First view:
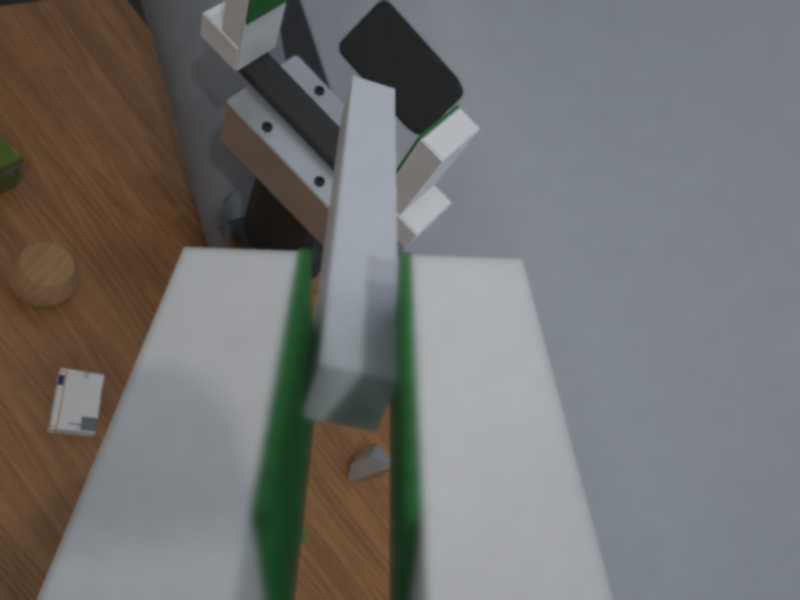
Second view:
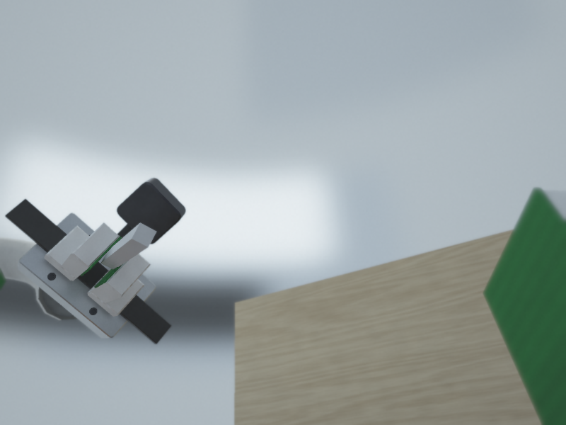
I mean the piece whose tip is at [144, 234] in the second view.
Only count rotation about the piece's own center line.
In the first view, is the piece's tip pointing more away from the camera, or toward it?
Away
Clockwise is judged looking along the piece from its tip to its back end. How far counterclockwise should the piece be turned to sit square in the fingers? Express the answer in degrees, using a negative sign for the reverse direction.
-15
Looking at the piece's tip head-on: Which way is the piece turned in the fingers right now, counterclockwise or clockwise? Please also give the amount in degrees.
Counterclockwise, 15°
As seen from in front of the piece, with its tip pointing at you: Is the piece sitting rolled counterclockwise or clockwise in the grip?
Counterclockwise
